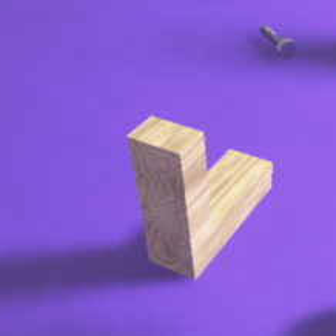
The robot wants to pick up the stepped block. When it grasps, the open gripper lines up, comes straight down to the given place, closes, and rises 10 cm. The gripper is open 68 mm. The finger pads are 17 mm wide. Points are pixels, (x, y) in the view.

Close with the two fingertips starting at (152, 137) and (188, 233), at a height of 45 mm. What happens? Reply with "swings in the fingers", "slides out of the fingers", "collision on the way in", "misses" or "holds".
holds
